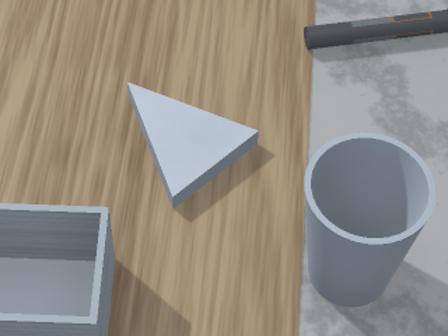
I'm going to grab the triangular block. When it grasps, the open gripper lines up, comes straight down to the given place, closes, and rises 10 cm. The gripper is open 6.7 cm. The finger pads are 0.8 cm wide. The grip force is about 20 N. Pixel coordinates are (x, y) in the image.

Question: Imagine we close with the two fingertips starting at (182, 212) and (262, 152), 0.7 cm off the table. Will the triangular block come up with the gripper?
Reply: No.
